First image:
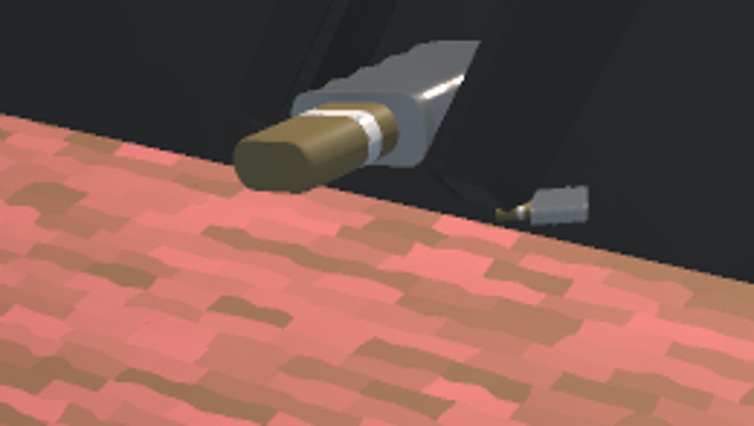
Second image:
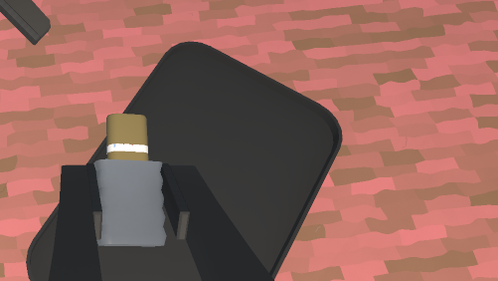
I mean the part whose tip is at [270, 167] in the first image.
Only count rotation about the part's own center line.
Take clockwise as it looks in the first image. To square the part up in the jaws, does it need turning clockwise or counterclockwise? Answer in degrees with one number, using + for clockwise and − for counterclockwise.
11
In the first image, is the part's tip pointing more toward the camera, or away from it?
toward
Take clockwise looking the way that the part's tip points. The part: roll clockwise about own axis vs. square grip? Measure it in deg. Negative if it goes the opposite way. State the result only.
11
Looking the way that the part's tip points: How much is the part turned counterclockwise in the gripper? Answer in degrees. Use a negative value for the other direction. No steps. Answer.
-11
